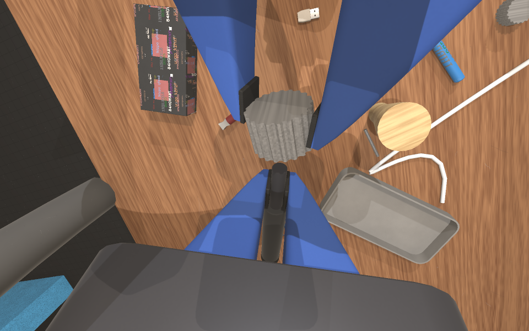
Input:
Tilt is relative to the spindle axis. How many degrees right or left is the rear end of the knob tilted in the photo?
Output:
14° left.
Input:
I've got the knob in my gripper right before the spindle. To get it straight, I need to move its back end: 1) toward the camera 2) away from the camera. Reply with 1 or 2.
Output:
1
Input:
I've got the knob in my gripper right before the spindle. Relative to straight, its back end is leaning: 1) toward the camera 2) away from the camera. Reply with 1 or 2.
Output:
2
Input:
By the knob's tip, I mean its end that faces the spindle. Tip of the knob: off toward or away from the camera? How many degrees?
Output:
Toward, 6°
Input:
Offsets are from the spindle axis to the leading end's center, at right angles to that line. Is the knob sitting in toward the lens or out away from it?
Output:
out
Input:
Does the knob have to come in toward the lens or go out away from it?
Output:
in
